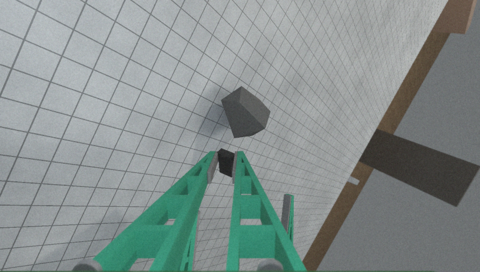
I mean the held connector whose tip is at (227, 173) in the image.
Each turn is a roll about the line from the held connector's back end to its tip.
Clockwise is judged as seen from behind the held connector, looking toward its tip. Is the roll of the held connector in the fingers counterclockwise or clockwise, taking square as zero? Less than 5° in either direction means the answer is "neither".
Clockwise
